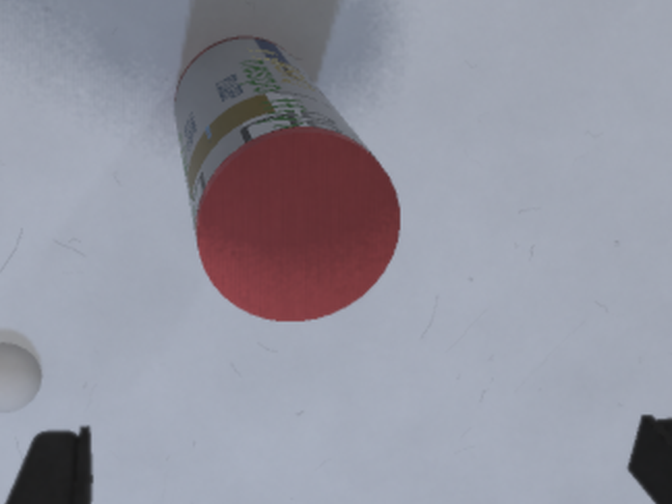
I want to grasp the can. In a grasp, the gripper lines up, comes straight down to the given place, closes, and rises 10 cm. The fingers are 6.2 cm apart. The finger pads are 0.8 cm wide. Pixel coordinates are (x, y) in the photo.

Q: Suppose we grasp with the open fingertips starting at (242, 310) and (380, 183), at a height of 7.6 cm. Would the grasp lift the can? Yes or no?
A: No
